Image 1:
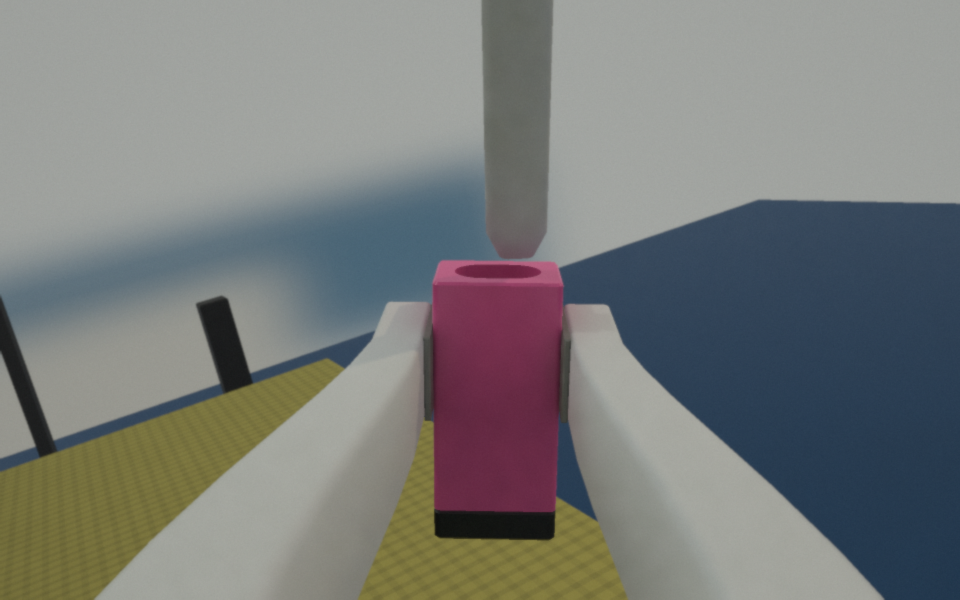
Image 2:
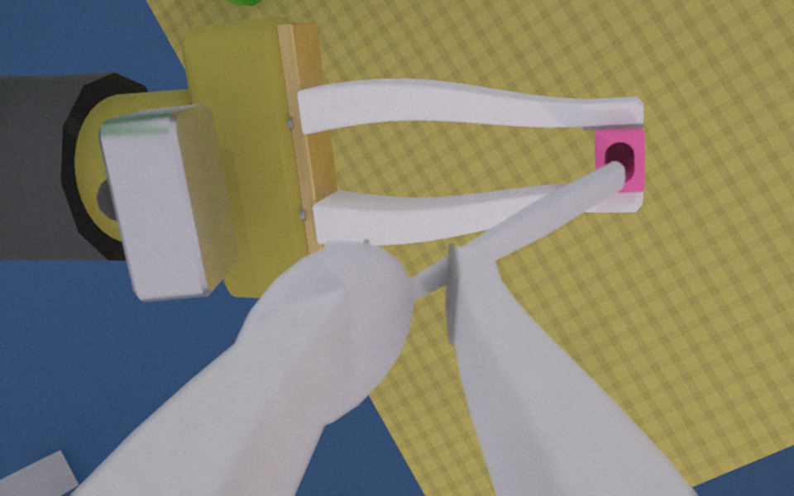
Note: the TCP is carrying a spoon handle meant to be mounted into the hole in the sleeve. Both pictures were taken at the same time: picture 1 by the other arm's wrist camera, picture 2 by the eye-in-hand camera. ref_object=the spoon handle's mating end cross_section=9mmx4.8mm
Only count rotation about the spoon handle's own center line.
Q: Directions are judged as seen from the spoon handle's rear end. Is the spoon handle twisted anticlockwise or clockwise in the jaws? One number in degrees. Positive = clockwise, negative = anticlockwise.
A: -12.4
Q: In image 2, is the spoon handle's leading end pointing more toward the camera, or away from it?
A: Away
